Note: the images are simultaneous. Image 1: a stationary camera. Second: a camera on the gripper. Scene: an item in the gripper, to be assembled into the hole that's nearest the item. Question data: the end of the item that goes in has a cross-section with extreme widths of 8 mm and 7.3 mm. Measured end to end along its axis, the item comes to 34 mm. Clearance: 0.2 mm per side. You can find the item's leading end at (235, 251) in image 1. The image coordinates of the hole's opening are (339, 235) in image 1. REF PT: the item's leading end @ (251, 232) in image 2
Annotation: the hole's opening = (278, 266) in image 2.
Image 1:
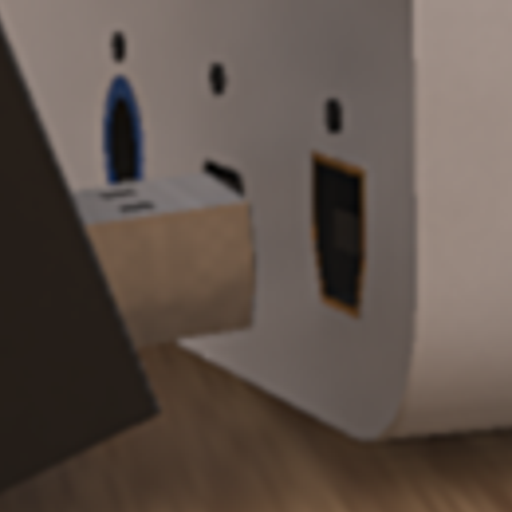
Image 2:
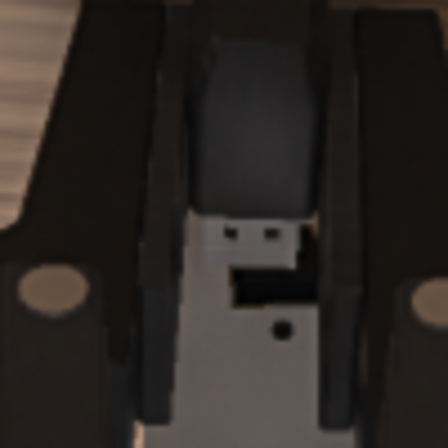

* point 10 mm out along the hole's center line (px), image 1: (163, 247)
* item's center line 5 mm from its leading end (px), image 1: (145, 264)
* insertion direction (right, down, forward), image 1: [0.90, -0.05, 0.43]
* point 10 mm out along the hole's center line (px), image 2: (282, 215)
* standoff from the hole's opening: 7 mm
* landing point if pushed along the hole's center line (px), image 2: (249, 266)
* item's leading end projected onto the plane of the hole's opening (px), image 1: (355, 242)
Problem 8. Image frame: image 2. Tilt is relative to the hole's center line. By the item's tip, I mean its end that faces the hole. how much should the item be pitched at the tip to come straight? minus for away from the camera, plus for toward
-4.6°
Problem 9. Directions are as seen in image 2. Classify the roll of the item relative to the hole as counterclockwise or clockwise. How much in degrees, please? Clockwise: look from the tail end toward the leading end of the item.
clockwise, 4.2°
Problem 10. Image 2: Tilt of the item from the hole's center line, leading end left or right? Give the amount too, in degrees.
left, 0.2°
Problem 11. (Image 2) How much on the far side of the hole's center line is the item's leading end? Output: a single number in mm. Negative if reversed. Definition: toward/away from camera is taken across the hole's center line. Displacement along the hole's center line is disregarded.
0
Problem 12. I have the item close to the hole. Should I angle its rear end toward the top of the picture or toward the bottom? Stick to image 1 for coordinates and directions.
Top
